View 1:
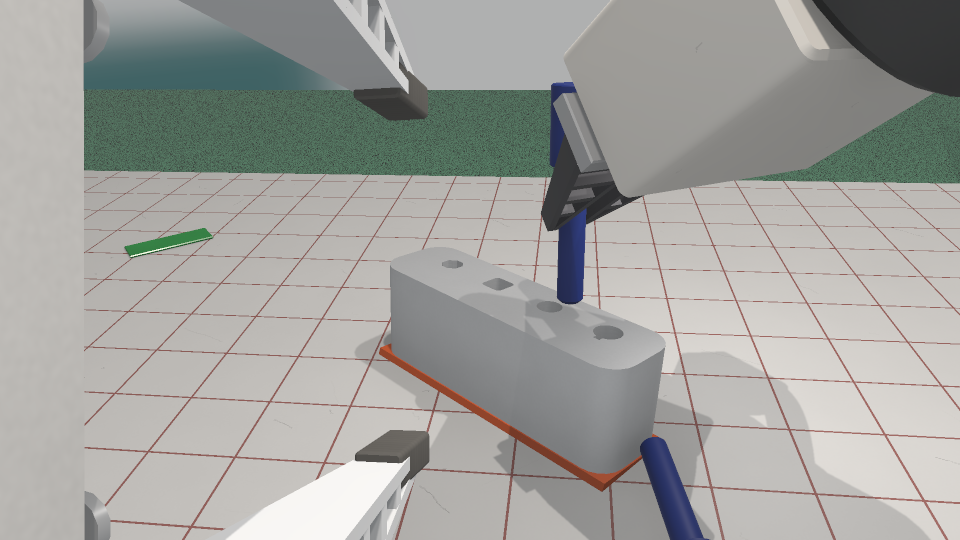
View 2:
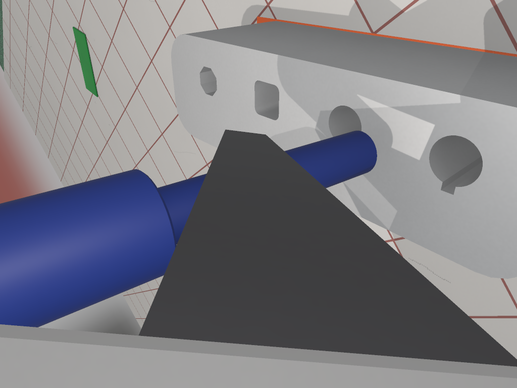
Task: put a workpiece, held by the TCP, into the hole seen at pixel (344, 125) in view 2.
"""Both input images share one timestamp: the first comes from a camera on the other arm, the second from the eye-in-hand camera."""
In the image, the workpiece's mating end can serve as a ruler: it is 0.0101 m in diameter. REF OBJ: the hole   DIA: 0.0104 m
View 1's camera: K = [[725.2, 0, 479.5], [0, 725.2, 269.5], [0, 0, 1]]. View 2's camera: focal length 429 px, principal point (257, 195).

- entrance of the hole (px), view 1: (549, 306)
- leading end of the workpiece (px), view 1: (569, 301)
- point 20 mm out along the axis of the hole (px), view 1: (553, 260)
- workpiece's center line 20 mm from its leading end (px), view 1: (571, 251)
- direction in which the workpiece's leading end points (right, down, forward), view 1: [0.01, 0.95, 0.31]
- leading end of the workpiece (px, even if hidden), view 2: (363, 150)
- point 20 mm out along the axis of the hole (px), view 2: (290, 147)
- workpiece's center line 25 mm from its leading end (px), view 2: (280, 178)
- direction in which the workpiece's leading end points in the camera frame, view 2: [0.80, -0.28, 0.54]
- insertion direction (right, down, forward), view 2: [0.74, -0.34, 0.58]
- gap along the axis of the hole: 7 mm
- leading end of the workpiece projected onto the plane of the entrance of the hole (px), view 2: (380, 142)
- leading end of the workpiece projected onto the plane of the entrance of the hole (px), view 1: (568, 316)

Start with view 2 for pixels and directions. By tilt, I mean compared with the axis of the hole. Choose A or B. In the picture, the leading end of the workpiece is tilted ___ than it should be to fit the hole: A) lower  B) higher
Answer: A

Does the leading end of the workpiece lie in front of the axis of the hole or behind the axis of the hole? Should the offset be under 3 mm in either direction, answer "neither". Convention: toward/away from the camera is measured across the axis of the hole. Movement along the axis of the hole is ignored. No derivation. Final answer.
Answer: in front

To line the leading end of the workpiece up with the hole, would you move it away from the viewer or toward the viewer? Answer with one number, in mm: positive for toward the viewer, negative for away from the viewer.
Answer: -8

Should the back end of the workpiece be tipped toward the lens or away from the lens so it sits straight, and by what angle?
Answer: Toward the lens, 3°

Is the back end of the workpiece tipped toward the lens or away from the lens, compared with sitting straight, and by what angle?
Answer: Away from the lens, 3°

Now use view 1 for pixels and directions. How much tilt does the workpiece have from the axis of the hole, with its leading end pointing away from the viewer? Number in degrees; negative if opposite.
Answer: -5
